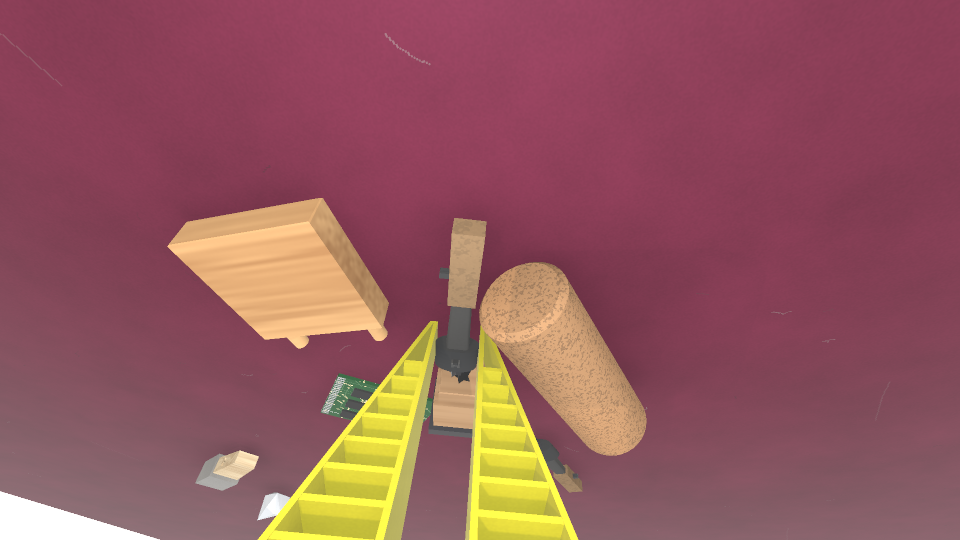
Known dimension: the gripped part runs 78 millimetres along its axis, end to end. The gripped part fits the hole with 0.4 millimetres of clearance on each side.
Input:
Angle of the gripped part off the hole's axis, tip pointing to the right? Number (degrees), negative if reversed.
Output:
-1

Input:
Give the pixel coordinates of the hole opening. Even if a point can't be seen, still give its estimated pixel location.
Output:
(462,375)

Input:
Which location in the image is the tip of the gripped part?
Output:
(454,371)

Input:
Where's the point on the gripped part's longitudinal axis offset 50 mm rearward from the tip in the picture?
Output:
(462,293)

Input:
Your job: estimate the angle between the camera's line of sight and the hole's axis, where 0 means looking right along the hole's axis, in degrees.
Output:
29 degrees

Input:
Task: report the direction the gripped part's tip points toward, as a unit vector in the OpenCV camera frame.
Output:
[-0.09, 0.68, 0.73]

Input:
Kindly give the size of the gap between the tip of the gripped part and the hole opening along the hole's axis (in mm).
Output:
3.1 mm

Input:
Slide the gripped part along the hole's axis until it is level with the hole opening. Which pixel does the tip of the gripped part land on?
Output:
(454,374)
